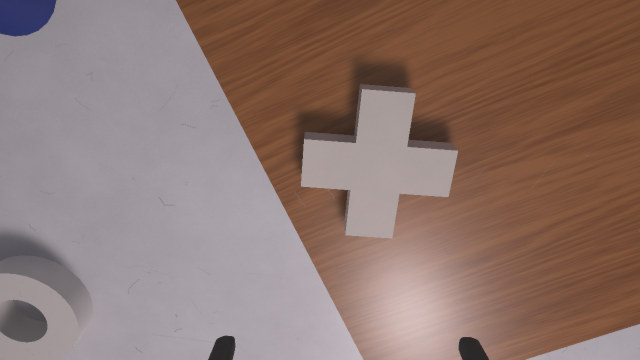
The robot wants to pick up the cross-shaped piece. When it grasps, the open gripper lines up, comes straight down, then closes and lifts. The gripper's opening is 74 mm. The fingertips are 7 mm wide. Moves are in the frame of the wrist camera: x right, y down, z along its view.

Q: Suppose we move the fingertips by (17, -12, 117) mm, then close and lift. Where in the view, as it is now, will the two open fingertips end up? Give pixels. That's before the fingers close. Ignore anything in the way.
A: (301, 250) and (426, 251)

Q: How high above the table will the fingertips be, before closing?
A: 7 mm

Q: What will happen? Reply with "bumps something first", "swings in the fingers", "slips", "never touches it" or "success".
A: never touches it

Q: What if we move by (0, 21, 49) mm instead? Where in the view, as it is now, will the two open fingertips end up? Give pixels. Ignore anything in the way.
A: (256, 351) and (424, 351)

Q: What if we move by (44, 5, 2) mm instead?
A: (368, 355) and (588, 356)
